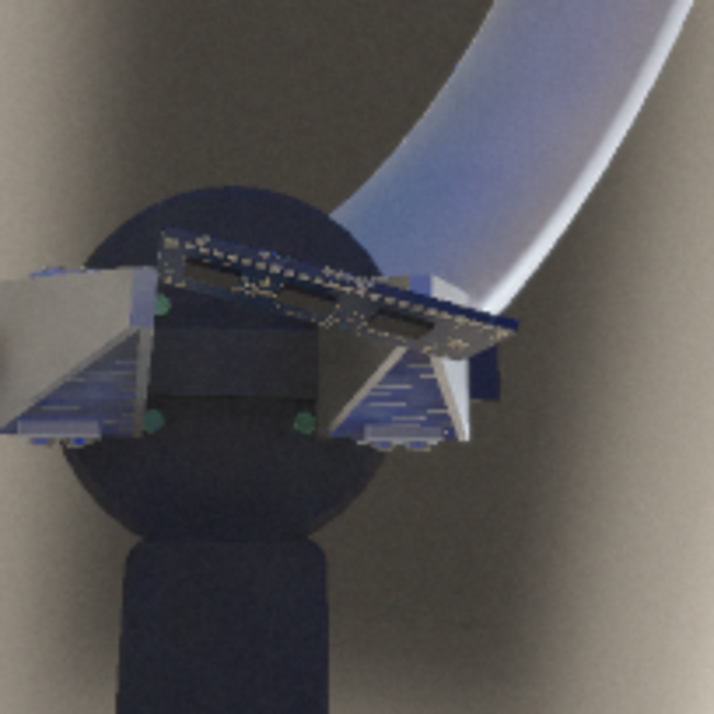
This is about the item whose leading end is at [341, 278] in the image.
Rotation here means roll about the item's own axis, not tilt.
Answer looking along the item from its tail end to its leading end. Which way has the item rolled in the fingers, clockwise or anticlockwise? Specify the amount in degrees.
Anticlockwise, 13 degrees

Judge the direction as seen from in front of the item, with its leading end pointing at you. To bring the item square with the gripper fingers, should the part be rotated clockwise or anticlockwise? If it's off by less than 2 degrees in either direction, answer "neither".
Anticlockwise
